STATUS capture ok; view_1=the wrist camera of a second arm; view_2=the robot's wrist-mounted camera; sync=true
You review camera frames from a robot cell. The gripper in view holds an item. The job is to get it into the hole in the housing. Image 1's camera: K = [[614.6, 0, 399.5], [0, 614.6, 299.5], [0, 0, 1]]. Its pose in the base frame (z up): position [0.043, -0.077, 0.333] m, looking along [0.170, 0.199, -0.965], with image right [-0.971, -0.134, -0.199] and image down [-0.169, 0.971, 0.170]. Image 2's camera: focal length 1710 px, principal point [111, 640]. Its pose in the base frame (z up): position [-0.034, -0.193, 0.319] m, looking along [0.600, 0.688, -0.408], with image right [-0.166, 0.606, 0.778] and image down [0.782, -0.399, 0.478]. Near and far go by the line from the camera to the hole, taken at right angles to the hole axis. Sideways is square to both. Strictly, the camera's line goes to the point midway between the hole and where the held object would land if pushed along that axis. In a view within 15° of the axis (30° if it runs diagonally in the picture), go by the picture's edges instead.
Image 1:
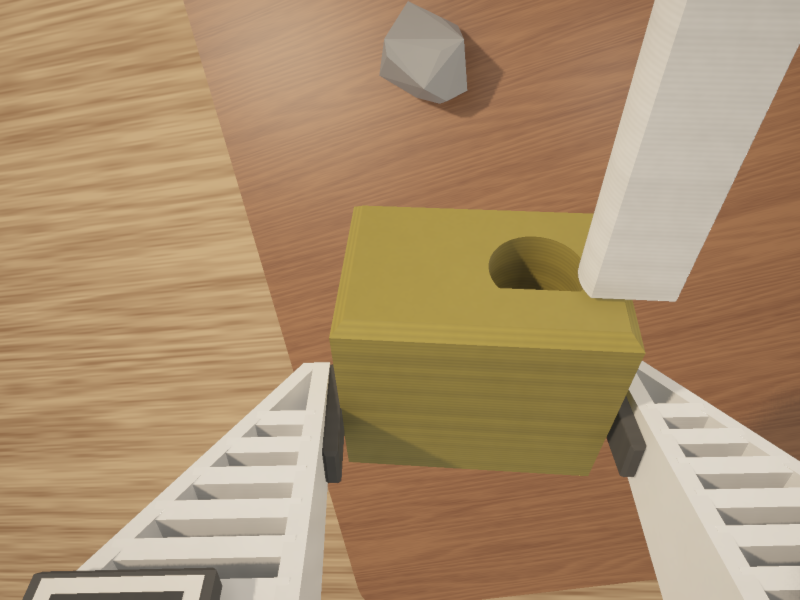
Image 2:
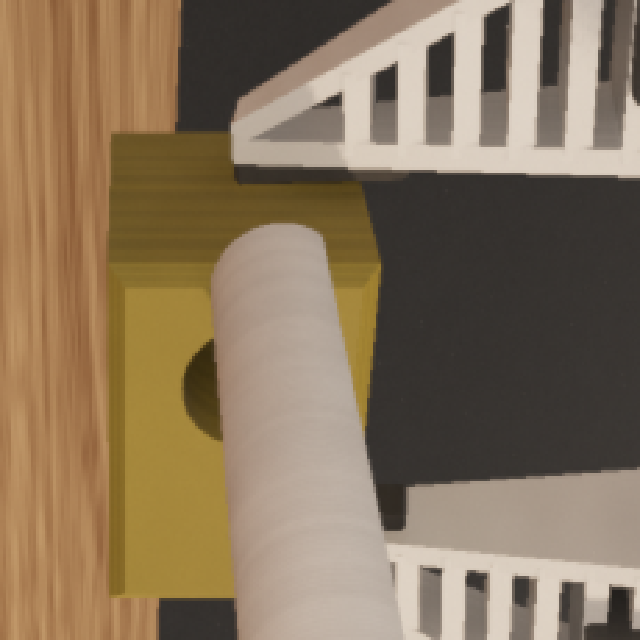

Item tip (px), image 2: [278, 287]

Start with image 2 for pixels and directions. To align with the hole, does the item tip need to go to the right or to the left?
Left
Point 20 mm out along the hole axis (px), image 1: [566, 131]
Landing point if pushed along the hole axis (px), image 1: [625, 285]
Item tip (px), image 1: [628, 278]
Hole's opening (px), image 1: [537, 269]
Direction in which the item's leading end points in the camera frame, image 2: [0.01, -0.61, 0.79]
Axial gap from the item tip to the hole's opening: 1 mm
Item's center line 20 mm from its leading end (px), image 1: [681, 137]
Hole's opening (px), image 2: [248, 388]

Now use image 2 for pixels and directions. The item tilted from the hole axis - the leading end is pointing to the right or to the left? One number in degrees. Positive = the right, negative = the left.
0

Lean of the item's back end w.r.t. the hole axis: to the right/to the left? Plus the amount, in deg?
0°
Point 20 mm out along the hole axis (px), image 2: [261, 506]

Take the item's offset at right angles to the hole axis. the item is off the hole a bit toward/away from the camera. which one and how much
toward, 10 mm

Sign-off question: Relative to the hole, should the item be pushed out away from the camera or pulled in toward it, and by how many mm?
Out away from the camera, 10 mm
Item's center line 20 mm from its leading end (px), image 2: [295, 400]
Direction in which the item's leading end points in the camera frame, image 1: [0.01, 0.67, 0.74]
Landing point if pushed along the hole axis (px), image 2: [278, 282]

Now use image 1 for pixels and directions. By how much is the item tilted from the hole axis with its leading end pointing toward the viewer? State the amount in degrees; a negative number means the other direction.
0

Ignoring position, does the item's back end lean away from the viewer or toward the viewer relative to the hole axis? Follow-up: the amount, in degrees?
0°
